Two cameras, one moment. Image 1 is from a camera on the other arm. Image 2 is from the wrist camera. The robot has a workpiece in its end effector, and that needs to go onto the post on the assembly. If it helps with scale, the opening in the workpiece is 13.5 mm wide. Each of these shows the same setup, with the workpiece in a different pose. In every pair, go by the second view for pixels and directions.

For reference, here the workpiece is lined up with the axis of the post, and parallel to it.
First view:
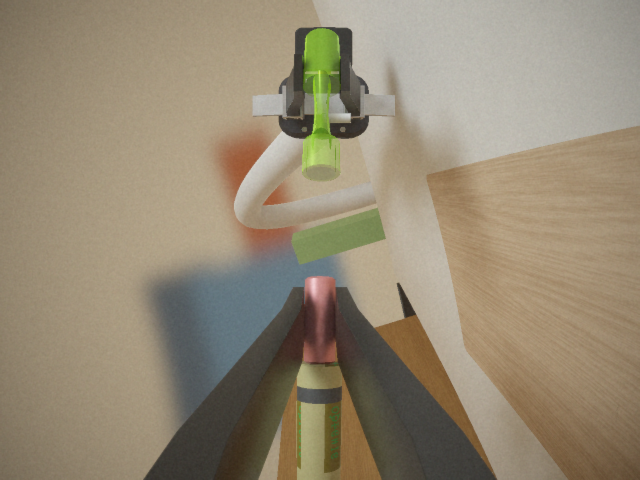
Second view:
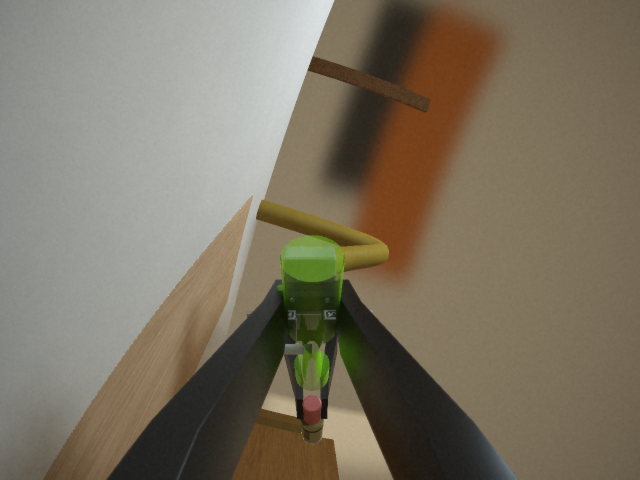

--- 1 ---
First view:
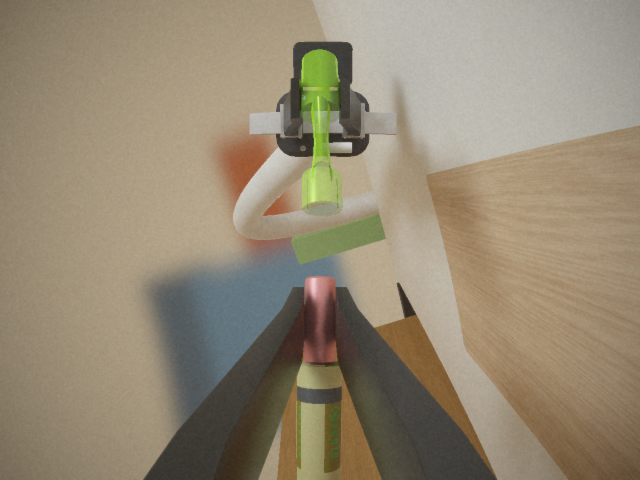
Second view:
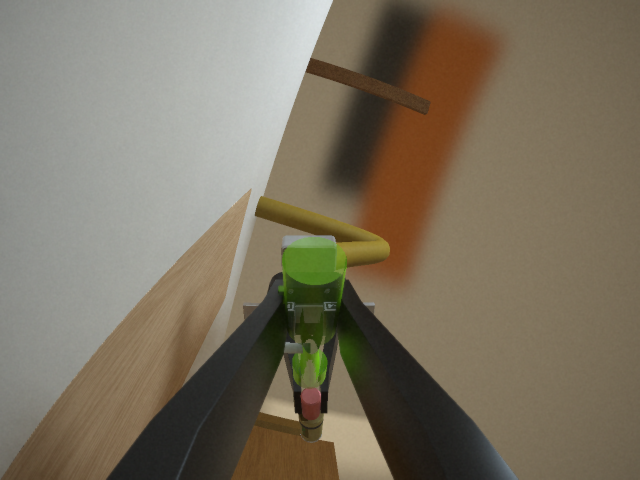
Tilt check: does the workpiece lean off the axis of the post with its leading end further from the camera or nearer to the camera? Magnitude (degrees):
2° further
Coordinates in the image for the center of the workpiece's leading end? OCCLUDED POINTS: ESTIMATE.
(309,374)

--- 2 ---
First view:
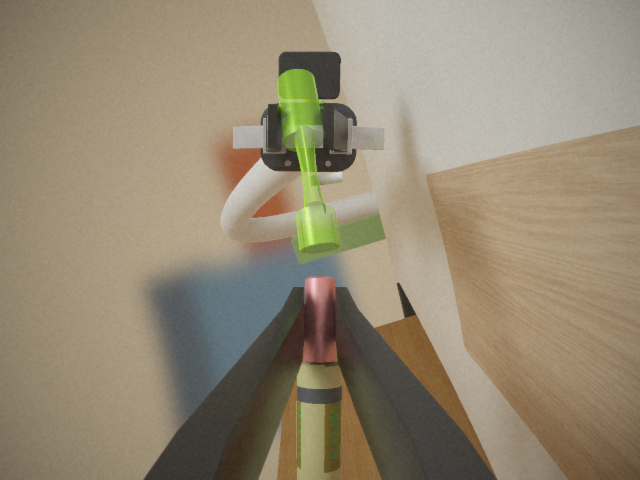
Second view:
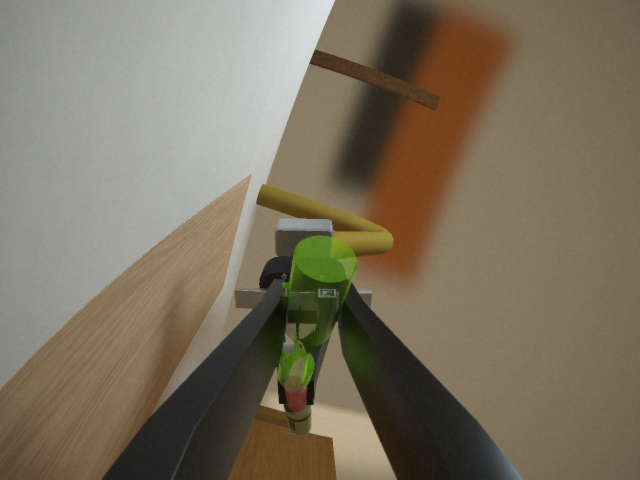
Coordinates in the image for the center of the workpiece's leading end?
(293,376)

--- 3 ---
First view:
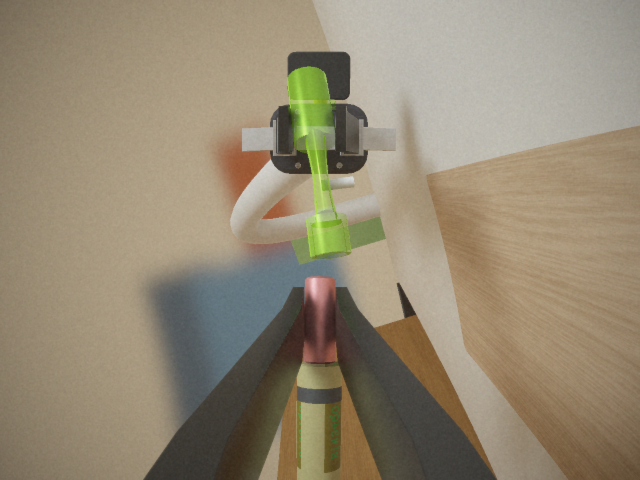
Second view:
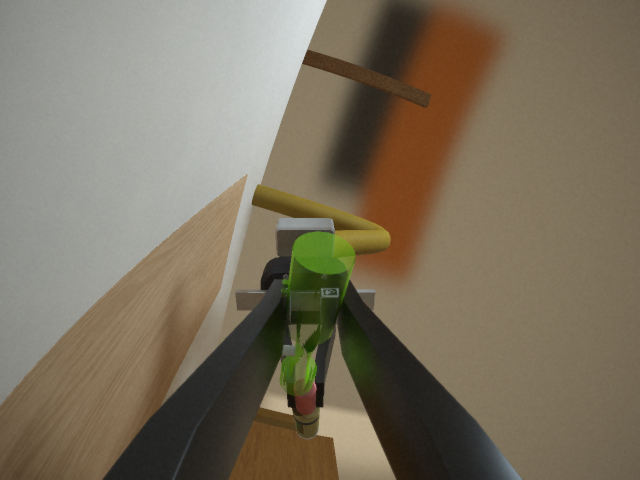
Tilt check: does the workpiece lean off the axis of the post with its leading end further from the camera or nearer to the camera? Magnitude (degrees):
3° nearer
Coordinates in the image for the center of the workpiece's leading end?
(296,381)

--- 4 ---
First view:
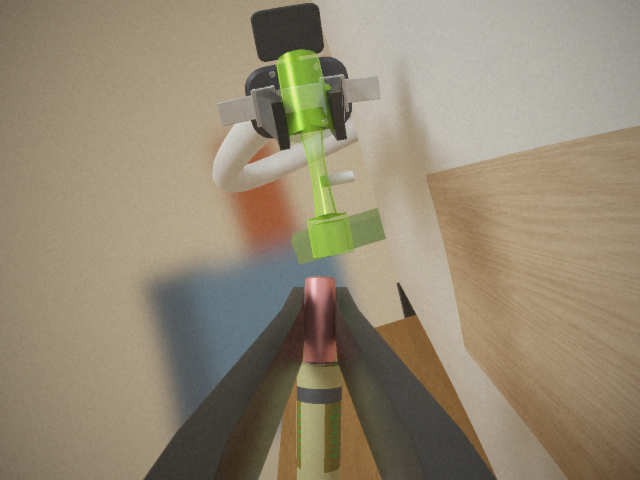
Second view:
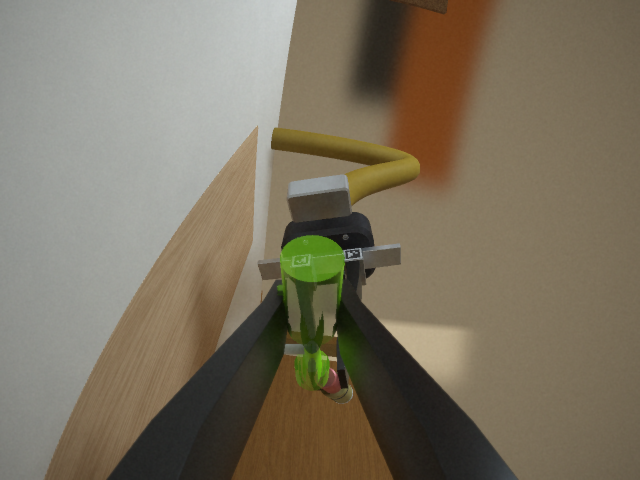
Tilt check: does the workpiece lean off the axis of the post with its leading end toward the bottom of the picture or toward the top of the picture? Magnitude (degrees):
15° down
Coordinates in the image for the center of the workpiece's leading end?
(312,376)
